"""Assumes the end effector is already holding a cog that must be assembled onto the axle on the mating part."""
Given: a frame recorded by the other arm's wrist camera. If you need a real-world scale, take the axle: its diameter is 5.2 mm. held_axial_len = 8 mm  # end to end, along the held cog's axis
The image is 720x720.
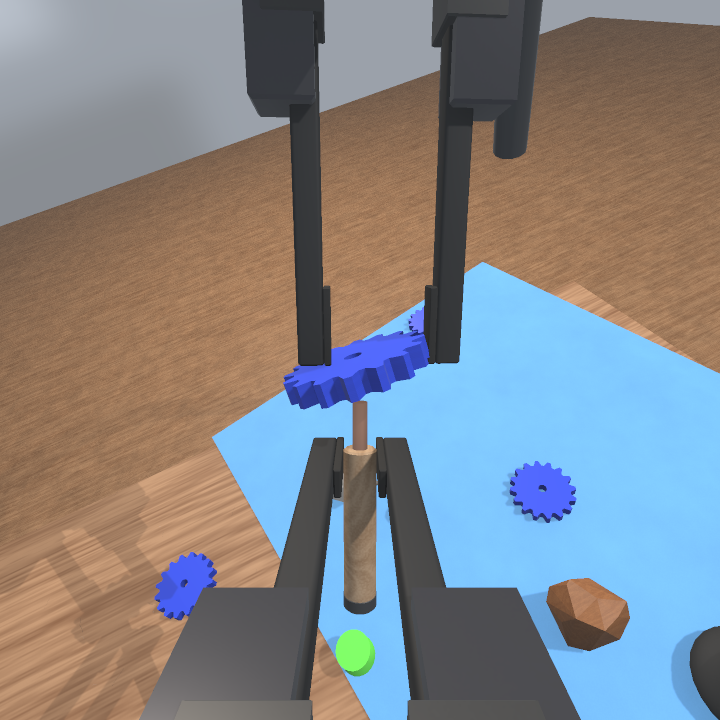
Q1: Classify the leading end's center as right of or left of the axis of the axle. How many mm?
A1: 0 mm
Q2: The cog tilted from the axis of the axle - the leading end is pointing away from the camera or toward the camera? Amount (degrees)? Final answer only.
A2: 8.3 deg away
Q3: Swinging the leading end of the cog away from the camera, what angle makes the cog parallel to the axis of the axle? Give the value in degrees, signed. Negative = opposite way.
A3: -8.3
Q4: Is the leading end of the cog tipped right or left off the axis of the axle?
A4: Right
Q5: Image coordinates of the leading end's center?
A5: (359, 376)
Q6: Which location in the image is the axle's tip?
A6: (360, 401)
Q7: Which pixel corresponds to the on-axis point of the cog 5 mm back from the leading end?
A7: (355, 363)
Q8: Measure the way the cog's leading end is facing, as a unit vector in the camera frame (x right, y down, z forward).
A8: [0.30, 0.92, 0.23]
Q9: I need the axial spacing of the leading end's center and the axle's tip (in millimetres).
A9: 9
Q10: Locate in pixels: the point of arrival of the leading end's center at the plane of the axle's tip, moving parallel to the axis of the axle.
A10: (359, 400)
